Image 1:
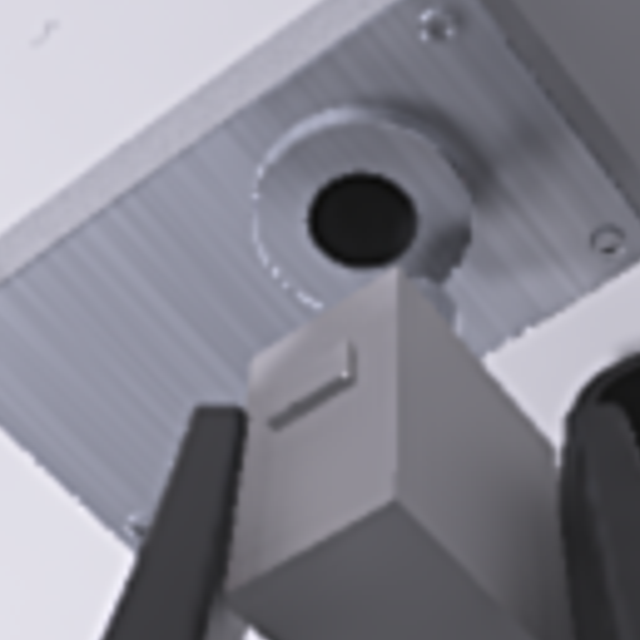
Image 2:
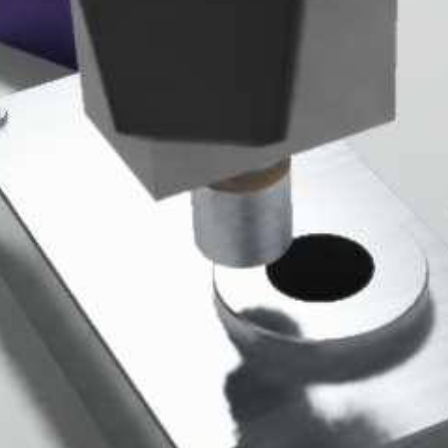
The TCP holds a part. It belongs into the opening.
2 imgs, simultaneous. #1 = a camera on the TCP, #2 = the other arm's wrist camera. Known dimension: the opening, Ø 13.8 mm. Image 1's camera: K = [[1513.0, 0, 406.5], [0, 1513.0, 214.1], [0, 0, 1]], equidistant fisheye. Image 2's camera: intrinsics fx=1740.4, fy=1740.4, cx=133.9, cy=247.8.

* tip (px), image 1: [407, 317]
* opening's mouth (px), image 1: [362, 221]
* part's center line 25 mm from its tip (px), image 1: [407, 443]
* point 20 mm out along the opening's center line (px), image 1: [357, 309]
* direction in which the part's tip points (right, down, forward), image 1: [0.00, -0.48, 0.88]
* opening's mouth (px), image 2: [319, 267]
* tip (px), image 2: [243, 238]
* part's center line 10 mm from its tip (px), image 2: [240, 172]
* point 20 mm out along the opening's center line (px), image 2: [317, 137]
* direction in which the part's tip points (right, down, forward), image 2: [0.08, 0.77, 0.63]
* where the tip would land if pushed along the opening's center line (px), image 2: [246, 290]
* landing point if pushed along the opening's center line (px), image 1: [407, 281]
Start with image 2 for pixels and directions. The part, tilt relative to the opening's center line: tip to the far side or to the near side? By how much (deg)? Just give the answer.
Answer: 0°
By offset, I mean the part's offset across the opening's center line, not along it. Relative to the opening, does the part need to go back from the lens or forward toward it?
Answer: Back from the lens, 4.0 mm.
